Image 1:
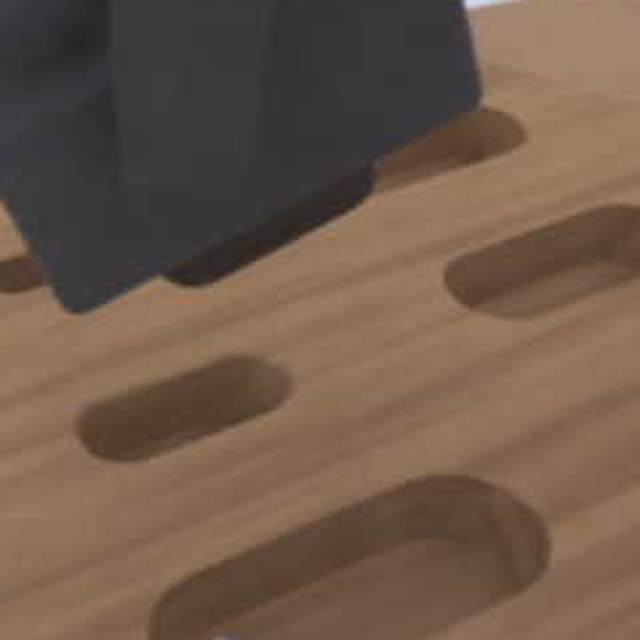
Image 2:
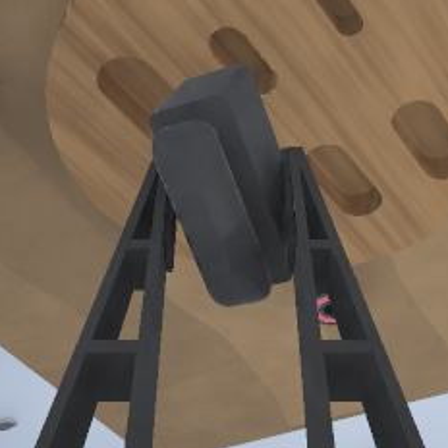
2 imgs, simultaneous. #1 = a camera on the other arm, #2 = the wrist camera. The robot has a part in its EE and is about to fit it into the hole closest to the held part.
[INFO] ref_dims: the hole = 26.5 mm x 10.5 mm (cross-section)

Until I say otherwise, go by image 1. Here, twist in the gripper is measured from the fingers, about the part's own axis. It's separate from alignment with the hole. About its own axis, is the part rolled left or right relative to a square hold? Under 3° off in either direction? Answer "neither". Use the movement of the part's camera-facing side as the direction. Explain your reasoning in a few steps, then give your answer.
Across its leading end, its midline runs from (165, 273) to (369, 165)
Square in the fingers, that would run from (157, 245) to (381, 192)
So it's rolled about 21° right
Answer: right
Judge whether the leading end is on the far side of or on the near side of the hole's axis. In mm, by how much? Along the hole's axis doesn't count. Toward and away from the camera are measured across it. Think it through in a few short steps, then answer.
Image 1: leading end at (267, 219), hole at (186, 404)
Image 2: leading end at (251, 140), hole at (243, 63)
Let g be the gap along the axis, d the offset away from image 1's camera, and s the offset to the right in image 1
s ≈ 7.0 mm
In image 1 it looks 19.5 mm out along the axis: 0.76 g + 0.65 d - 0.02 s = 19.5
In image 2 it looks 1.5 mm across the axis (right is positive): 1.0 d - 0.07 s = 1.5
Solving: g = 24.1 mm, d = 2.0 mm
Answer: far side, 2.0 mm
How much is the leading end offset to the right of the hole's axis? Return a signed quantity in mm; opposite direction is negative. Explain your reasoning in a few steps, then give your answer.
Leading end at (267, 219), hole at (186, 404)
Gap along the axis ≈ 24.1 mm
Pushed straight in, it lands at (249, 398)
Its miss has a component of 62.9 px right
Scale that way ≈ 8.95 px/mm
Offset = 62.9 / 8.95 = 7.0 mm
Answer: 7.0
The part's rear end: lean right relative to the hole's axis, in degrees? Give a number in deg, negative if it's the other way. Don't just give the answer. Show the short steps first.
Leading end at (267, 219)
10 mm back along its center line: (241, 152)
If it were straight, that would be at (275, 135)
The difference has a component of 32.9 px left
At about 10.2 px/mm, that's 32.9 / 10.2 = 3.2 mm
Its rear end leans asin(3.2 / 10) = 19° that way, so its leading end points right
Answer: -19
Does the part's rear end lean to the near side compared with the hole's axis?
yes
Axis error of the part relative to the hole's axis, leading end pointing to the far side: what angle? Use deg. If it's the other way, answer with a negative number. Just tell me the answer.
15
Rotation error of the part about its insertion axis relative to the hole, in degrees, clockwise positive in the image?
+12
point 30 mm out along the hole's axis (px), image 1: (201, 175)
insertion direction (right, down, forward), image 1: [-0.02, 0.79, 0.61]
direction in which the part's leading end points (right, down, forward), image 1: [0.33, 0.61, 0.72]
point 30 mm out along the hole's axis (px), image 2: (245, 136)
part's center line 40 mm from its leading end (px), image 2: (213, 215)
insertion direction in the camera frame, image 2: [0.00, -0.61, 0.79]
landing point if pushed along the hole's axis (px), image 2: (249, 83)
